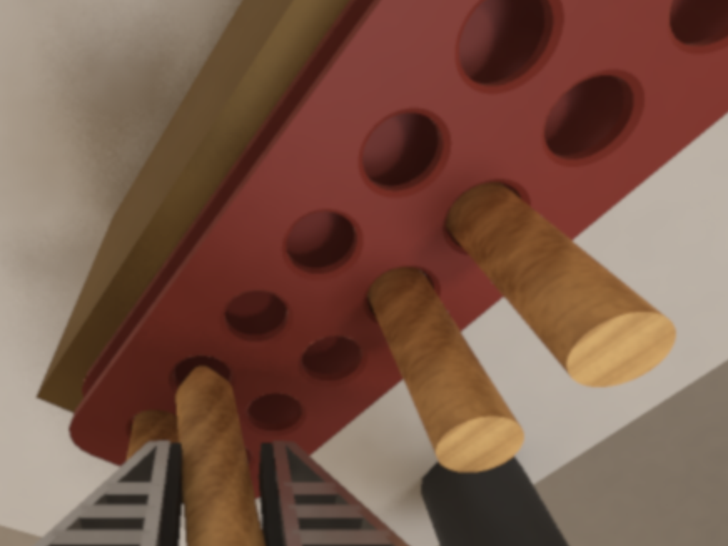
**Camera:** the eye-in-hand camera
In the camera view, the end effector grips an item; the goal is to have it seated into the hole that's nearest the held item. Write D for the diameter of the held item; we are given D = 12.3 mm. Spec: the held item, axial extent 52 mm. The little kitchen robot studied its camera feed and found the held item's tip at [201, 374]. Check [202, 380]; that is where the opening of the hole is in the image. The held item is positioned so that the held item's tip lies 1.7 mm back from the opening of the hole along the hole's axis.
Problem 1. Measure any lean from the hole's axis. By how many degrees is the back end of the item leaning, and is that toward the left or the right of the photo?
7°, toward the right.

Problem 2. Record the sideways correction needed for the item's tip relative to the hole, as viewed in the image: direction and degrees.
Right, 7°

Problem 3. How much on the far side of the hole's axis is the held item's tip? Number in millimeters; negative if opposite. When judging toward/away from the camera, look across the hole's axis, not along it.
-3.7

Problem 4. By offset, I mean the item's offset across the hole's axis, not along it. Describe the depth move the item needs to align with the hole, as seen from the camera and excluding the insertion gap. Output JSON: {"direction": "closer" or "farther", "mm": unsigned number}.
{"direction": "farther", "mm": 3.7}

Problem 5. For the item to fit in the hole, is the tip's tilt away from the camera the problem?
Yes

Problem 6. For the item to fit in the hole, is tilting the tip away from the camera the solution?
No
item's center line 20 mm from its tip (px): [210, 440]
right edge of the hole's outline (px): [231, 381]
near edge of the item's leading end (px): [201, 366]
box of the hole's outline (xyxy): [173, 358, 231, 401]
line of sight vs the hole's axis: 44 degrees
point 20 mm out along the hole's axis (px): [198, 450]
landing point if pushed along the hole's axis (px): [201, 368]
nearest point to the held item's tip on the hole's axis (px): [201, 385]
